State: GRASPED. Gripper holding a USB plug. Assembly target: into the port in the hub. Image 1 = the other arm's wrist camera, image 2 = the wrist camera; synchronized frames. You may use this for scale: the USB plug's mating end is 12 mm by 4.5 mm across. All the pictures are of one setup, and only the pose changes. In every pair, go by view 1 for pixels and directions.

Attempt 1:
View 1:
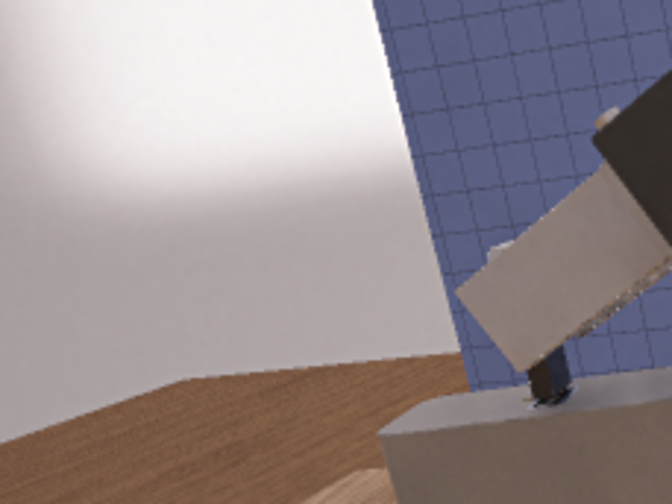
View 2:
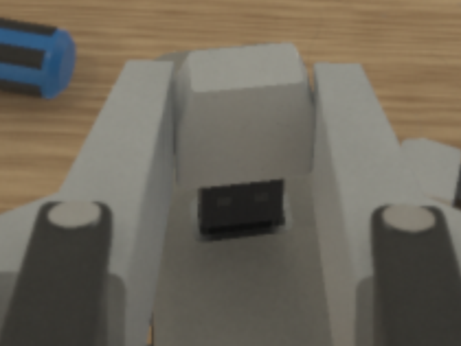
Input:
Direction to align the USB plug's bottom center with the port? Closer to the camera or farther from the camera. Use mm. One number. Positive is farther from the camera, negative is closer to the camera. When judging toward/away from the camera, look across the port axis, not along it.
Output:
0.3
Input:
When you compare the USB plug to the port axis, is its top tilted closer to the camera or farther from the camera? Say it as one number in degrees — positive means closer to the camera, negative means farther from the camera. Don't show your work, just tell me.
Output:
-0.5
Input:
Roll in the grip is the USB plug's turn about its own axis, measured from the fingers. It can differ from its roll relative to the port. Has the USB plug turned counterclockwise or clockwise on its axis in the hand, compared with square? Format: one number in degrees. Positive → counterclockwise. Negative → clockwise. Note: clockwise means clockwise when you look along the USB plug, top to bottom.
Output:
8.3
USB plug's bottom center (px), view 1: [553, 391]
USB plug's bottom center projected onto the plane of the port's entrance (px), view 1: [554, 397]

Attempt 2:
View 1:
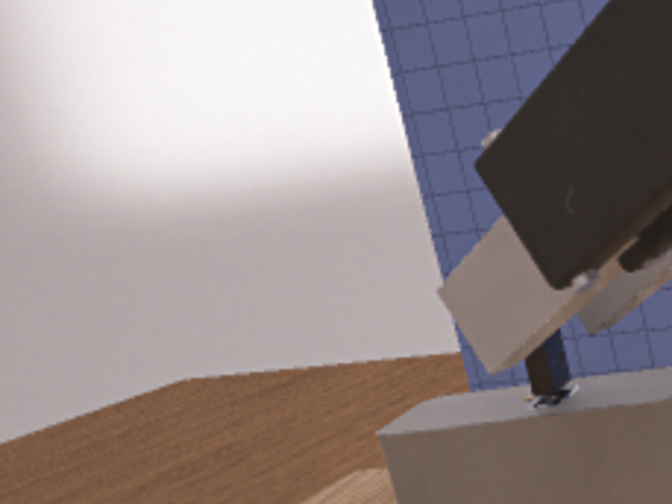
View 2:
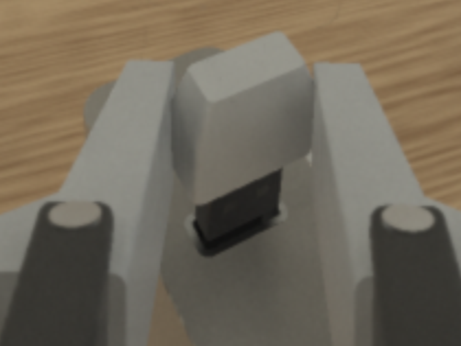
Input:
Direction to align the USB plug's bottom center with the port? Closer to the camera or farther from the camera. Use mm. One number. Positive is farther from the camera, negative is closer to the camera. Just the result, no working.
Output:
0.2
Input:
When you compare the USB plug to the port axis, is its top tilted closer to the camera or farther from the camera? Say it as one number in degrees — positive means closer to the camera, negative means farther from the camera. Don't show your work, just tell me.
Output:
-0.2
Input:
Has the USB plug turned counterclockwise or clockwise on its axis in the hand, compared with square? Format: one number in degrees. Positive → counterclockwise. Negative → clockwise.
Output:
29.7
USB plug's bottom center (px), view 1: [553, 388]
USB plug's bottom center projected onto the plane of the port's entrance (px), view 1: [554, 397]

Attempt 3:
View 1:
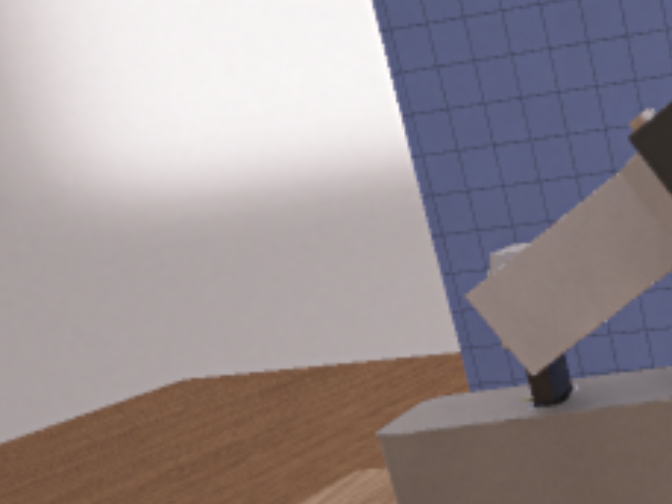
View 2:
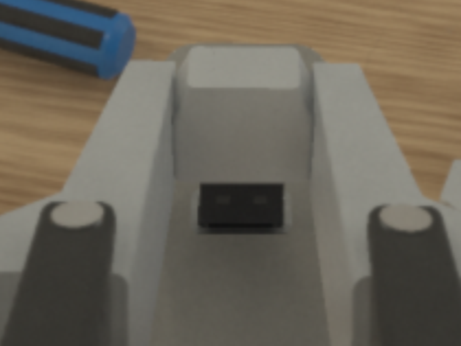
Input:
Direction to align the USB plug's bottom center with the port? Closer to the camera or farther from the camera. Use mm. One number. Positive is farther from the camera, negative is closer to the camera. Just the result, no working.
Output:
0.0
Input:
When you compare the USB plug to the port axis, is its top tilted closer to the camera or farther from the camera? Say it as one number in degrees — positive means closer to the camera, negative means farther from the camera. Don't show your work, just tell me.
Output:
-0.2
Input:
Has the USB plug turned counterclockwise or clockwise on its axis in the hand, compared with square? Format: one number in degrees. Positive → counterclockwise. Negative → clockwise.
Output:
0.6
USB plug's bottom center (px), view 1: [553, 396]
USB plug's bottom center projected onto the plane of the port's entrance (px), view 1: [554, 397]

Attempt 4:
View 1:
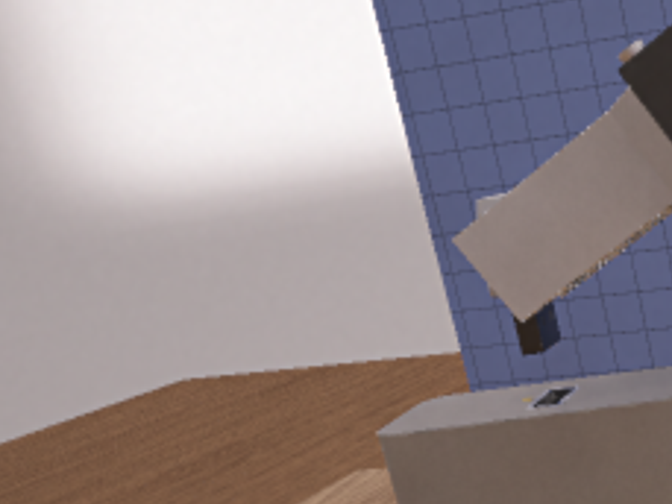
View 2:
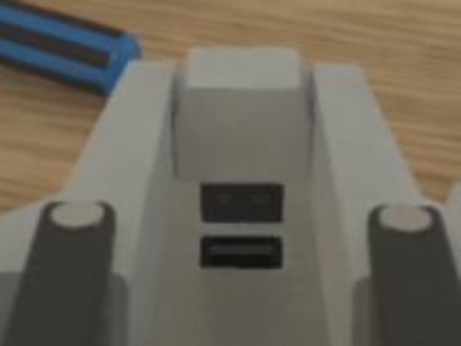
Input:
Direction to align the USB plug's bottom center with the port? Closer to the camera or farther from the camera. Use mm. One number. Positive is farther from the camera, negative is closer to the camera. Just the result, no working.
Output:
0.0
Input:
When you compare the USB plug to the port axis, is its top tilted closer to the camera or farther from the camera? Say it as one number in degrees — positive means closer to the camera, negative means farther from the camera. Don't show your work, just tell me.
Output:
0.0
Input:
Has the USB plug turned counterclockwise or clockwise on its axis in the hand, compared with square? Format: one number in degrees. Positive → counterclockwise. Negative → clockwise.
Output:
0.0
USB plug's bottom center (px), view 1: [542, 347]
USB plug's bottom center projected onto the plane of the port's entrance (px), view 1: [553, 397]

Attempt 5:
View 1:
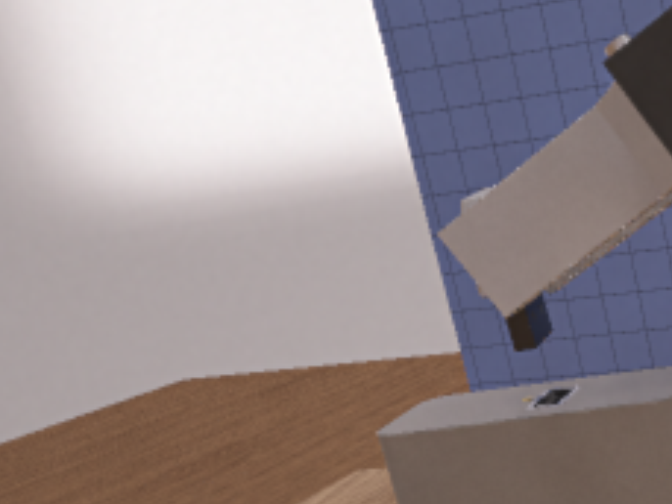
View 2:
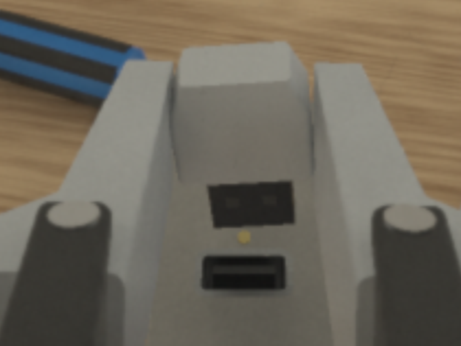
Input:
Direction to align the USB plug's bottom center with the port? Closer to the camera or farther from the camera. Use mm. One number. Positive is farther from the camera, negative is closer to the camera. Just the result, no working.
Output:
-2.2
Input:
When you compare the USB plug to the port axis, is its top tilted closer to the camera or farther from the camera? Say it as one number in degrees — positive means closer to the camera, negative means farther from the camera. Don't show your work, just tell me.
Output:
3.8
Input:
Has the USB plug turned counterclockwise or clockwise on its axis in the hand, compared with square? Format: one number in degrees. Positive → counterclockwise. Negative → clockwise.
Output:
-0.1
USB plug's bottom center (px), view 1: [534, 341]
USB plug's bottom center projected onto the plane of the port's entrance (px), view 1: [547, 396]

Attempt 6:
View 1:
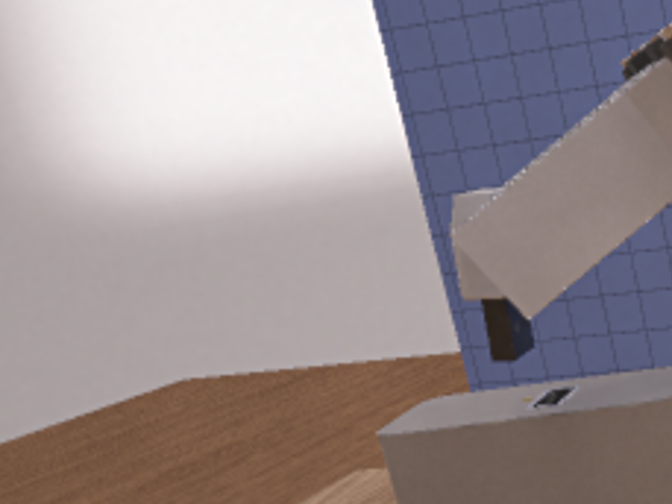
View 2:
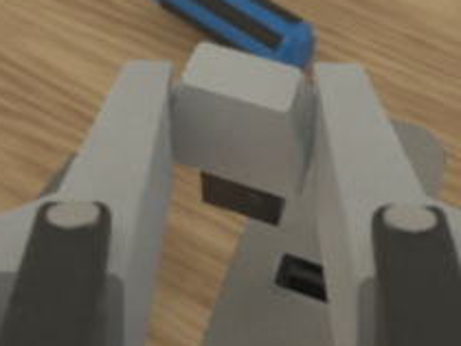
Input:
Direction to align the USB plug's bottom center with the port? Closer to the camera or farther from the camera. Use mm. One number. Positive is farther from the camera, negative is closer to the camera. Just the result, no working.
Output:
11.2
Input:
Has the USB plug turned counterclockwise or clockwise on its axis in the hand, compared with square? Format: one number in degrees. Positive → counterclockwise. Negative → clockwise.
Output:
-18.3
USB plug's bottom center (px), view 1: [514, 354]
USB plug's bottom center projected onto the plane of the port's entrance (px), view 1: [528, 415]
